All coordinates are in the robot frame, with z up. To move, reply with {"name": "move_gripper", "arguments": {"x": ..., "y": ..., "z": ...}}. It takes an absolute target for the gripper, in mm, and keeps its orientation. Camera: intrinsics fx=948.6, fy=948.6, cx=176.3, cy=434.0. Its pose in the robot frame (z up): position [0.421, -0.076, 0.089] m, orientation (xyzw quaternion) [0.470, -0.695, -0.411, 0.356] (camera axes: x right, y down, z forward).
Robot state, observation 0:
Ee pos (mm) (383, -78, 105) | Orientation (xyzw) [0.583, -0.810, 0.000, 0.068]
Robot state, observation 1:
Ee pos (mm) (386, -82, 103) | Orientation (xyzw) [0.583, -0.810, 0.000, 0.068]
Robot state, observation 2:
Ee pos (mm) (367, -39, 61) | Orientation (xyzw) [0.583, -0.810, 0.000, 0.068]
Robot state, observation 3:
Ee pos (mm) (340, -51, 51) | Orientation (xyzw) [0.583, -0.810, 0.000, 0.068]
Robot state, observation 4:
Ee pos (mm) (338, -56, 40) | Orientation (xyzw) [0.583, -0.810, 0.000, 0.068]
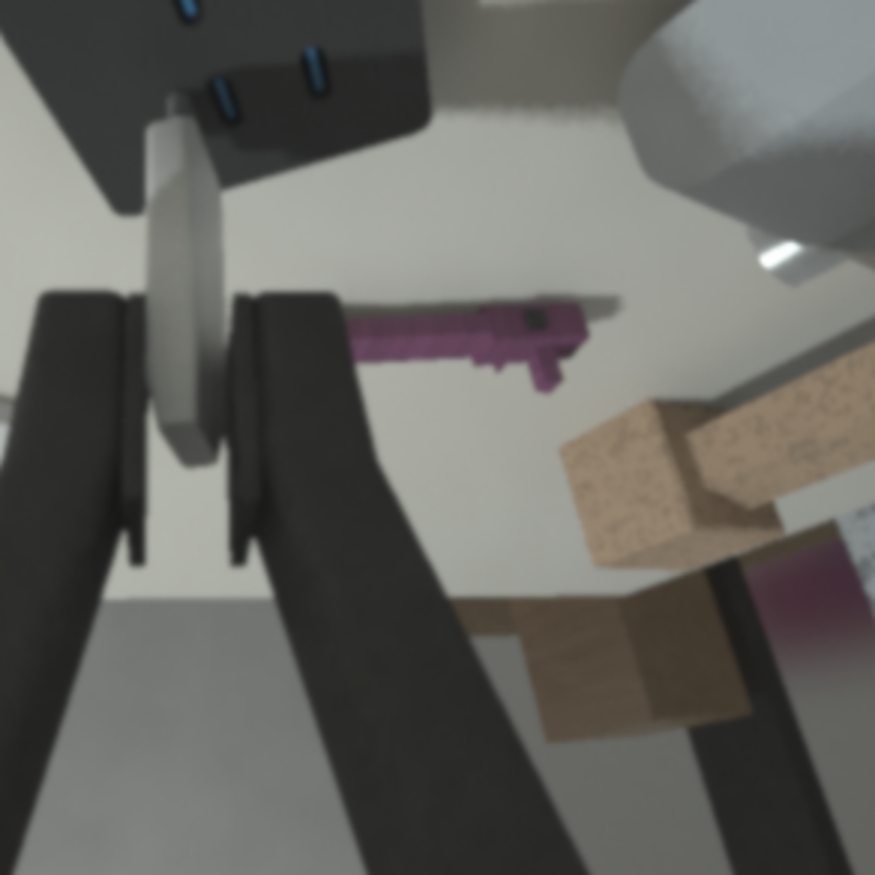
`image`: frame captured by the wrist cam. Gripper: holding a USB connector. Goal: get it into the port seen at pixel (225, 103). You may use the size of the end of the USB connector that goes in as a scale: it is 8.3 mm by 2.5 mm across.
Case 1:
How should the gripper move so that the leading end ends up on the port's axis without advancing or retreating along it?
{"name": "move_gripper", "arguments": {"x": 338, "y": -61, "z": 40}}

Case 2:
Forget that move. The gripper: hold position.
{"name": "move_gripper", "arguments": {"x": 338, "y": -56, "z": 40}}
